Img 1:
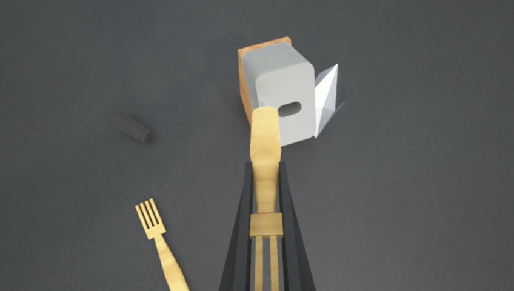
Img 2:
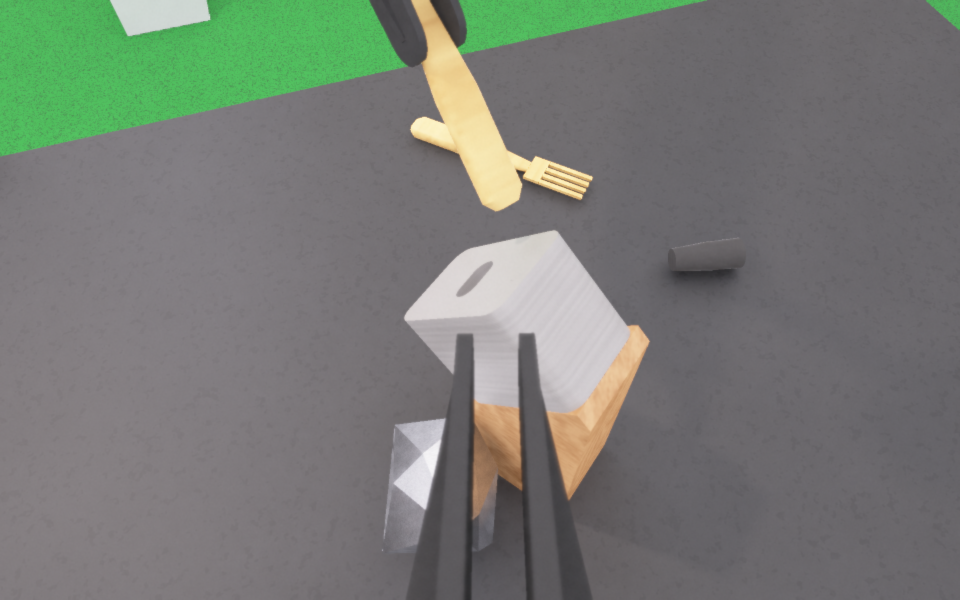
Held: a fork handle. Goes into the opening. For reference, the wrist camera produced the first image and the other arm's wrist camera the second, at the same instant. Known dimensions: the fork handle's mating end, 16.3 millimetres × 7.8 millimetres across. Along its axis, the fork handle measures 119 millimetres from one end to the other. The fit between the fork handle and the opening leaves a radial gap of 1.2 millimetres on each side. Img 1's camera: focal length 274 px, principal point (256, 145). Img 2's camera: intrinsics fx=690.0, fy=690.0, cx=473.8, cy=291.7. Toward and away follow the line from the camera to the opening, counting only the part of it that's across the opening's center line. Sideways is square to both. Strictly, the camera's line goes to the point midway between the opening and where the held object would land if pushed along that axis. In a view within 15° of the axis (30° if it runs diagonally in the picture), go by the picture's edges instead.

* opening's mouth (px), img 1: (289, 109)
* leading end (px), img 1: (264, 109)
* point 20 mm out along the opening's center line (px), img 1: (299, 124)
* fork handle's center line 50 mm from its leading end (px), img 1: (265, 163)
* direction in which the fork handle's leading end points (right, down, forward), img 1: [0.02, -0.64, 0.77]
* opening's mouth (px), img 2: (474, 278)
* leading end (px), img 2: (507, 205)
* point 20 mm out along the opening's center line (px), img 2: (440, 236)
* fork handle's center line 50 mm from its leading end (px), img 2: (444, 66)
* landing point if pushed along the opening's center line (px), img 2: (531, 236)
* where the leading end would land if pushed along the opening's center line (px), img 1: (259, 99)
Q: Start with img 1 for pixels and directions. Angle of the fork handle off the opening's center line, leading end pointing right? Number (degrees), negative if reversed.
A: +13.9
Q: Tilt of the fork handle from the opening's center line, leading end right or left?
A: right
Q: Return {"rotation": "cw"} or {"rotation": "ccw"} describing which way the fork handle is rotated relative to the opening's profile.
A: {"rotation": "cw"}
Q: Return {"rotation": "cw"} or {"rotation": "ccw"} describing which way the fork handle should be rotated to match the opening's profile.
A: {"rotation": "ccw"}
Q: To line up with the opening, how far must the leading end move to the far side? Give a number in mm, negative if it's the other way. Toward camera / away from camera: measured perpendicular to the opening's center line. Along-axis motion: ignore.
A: +20.4
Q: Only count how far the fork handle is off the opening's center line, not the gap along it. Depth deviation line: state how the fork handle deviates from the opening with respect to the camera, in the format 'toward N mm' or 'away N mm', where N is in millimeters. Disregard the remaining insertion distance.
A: toward 20.4 mm
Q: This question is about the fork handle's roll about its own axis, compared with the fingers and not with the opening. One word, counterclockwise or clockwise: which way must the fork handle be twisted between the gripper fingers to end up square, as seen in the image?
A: clockwise
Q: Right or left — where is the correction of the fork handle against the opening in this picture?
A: Right
